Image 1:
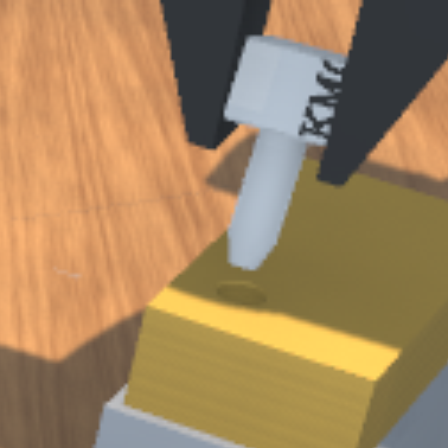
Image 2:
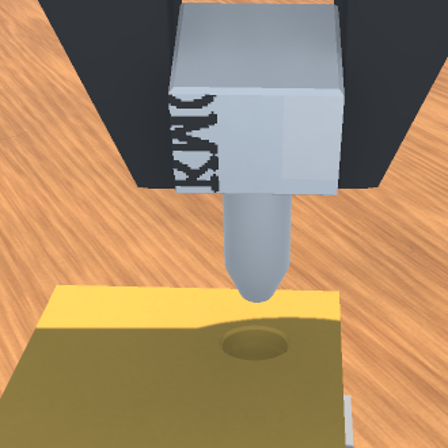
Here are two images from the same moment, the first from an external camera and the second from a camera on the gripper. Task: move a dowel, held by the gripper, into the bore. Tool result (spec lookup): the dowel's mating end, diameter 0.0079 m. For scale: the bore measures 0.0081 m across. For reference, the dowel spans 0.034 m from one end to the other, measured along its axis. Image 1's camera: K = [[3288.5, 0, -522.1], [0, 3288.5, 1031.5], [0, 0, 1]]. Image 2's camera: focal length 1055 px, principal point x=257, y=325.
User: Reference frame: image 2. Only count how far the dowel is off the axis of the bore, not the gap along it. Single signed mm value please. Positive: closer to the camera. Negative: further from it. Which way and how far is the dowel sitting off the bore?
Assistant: -2.9
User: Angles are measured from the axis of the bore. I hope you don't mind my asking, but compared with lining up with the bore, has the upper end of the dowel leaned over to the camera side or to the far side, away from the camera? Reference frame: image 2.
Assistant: Camera side
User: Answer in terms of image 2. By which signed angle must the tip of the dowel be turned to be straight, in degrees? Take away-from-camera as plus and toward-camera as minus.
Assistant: -18°
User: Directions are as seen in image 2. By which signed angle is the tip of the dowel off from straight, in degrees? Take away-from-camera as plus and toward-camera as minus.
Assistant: +18°
